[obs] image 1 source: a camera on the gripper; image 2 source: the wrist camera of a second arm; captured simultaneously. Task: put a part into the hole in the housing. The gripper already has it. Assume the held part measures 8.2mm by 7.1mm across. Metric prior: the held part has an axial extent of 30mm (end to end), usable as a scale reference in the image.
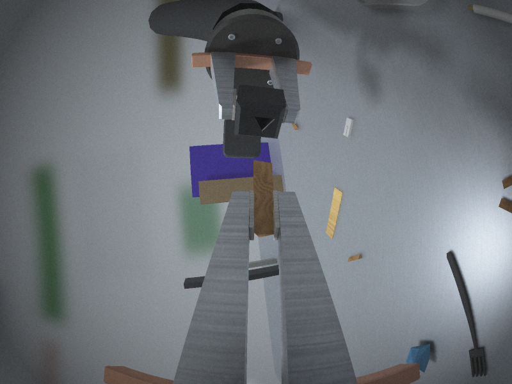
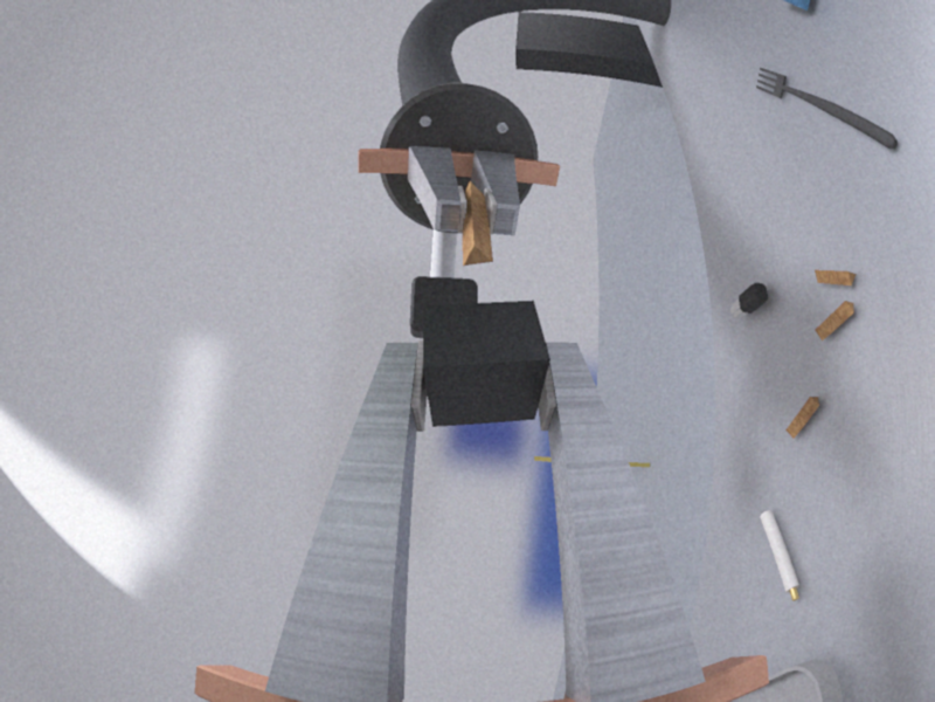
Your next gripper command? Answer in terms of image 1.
Swing the part's tail end 8.7° closer to the camera, pivoting on its leading end. Roll it 10.0° counterclockwise, as seen from its tail end. Shift the part 1 mm right and 5 mm closer to the camera. Then slide it straight in.

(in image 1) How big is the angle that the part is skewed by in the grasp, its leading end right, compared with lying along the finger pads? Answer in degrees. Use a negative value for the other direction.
-1.4
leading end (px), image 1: [261, 164]
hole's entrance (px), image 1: [263, 122]
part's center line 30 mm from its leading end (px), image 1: [262, 234]
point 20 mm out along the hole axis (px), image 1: [263, 152]
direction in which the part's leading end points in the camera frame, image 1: [-0.02, -0.91, 0.42]
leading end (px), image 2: [476, 258]
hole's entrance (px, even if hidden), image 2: [486, 332]
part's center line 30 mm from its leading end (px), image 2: [472, 193]
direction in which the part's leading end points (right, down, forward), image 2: [0.03, 0.84, -0.53]
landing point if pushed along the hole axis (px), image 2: [485, 316]
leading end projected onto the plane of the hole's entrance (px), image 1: [261, 130]
